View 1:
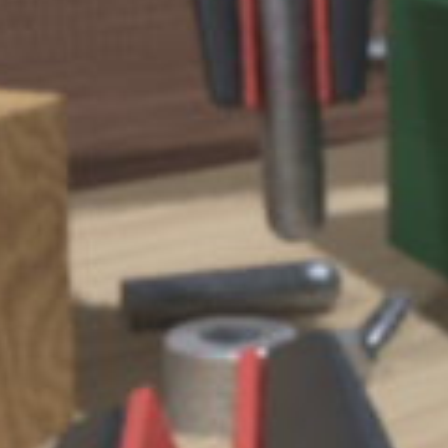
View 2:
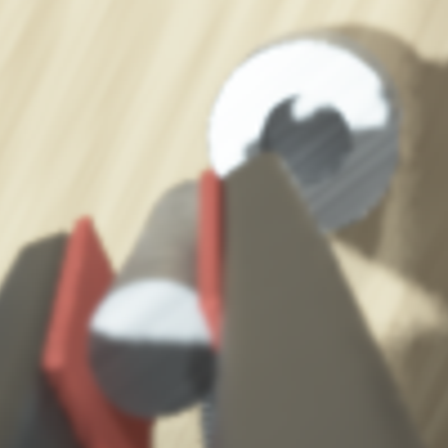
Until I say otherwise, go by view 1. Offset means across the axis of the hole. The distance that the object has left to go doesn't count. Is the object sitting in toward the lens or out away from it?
out
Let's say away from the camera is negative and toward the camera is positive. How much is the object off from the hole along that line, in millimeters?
-1 mm
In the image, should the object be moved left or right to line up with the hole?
Left
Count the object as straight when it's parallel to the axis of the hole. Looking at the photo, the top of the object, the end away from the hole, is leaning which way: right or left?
left
